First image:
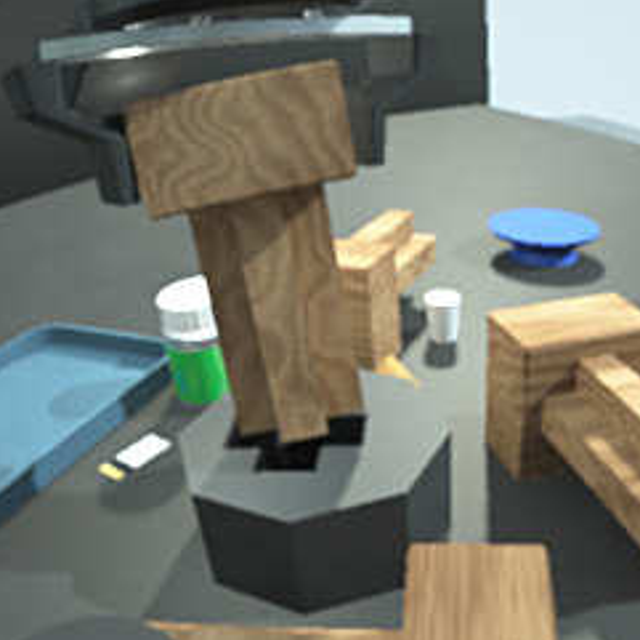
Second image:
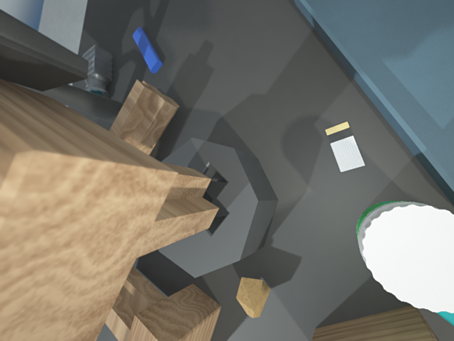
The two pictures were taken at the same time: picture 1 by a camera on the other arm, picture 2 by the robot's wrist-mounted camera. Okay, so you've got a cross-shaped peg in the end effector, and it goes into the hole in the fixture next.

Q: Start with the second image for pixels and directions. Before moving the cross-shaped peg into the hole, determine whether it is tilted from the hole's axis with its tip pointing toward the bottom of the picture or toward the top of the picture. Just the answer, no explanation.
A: Up
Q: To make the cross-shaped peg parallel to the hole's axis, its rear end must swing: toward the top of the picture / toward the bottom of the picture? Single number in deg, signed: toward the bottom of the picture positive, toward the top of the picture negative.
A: -2
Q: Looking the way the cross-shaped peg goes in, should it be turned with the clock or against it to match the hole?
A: With it
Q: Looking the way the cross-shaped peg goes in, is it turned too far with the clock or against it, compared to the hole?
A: Against it
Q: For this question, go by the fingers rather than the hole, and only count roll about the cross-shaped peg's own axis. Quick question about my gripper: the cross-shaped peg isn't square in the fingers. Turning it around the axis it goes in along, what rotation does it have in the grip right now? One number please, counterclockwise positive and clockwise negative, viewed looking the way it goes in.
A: -26°
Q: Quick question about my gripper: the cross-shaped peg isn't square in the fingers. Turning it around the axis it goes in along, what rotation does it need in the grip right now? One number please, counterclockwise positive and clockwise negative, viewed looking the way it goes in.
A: 26°
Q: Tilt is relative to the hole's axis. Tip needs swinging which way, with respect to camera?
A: Toward the camera.
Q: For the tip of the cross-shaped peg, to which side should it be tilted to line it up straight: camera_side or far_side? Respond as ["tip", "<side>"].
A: ["tip", "camera_side"]
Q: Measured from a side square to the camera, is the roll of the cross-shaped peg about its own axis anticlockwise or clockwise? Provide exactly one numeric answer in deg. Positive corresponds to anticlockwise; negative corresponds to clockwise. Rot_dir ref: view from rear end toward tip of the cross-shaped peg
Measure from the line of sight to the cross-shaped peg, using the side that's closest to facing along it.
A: -34
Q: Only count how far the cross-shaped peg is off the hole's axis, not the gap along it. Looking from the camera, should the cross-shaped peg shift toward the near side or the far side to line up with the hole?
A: Near side
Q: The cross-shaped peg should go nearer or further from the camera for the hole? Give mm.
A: Nearer, 3 mm.
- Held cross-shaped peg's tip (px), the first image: (302, 414)
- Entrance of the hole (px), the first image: (295, 430)
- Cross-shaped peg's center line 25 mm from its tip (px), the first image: (286, 342)
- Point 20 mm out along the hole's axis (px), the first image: (288, 377)
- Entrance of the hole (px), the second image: (198, 199)
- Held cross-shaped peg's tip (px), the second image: (188, 201)
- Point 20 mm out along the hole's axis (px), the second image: (176, 199)
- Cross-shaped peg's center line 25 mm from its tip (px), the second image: (165, 203)
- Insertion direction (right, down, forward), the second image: [0.51, 0.12, 0.85]
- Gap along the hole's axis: 6 mm
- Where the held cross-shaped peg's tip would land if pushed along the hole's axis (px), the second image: (195, 201)
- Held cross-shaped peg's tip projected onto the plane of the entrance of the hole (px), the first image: (304, 431)
